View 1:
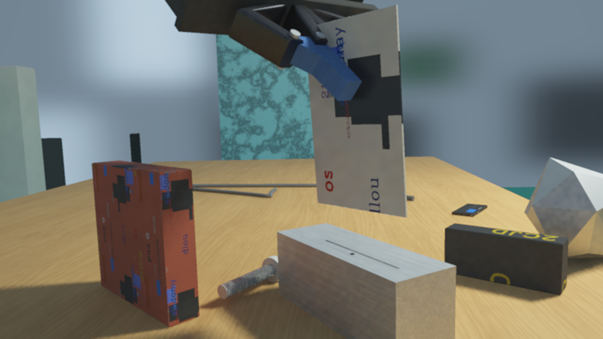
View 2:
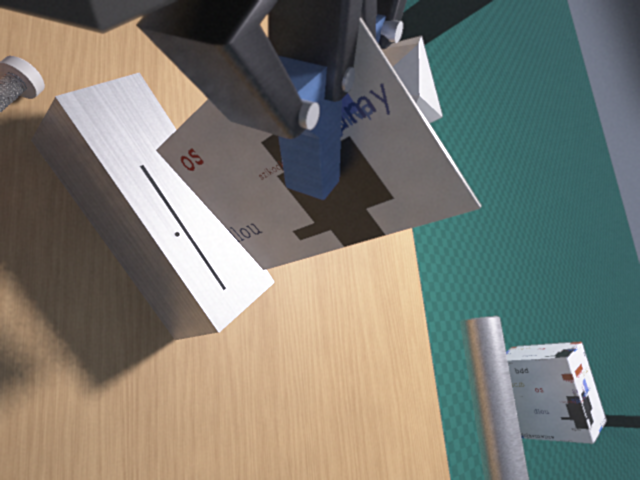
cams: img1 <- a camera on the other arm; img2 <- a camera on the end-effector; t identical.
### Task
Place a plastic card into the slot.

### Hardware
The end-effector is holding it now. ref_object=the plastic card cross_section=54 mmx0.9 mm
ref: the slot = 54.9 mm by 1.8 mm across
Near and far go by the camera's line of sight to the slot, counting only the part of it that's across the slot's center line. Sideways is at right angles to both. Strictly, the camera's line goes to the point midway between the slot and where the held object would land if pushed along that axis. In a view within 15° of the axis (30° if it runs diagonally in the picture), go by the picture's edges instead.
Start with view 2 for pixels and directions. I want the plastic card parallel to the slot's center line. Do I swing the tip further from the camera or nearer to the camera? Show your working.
Tip at (212, 213)
50 mm back along its center line: (302, 164)
If it were straight, that would be at (309, 159)
The difference has a component of 8.0 px nearer to the camera
At about 2.58 px/mm, that's 8.0 / 2.58 = 3.1 mm
Its tail end leans asin(3.1 / 50) = 4° that way, so its tip points further from the camera
Answer: nearer
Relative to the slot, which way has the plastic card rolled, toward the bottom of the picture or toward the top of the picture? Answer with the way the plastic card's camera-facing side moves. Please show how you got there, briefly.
Across its tip, its midline runs from (159, 153) to (261, 267)
Matched to the slot, that would run from (169, 146) to (253, 275)
So it's rolled about 10° toward the bottom of the picture
Answer: down
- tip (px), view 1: (358, 209)
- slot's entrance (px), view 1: (358, 252)
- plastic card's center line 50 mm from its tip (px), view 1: (351, 100)
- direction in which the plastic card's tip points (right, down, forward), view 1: [0.08, 0.99, 0.15]
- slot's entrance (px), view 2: (184, 229)
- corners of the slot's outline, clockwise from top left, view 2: (140, 167), (144, 165), (226, 287), (222, 289)
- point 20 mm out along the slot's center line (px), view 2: (211, 214)
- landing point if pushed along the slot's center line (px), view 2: (184, 228)
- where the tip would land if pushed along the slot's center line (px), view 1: (358, 252)
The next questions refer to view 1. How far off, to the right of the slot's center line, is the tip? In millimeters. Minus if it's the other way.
0.1
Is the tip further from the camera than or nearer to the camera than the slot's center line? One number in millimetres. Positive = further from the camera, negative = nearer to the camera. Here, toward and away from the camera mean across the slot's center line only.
0.3
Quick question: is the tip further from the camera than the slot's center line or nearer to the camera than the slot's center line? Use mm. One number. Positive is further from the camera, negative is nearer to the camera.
0.3
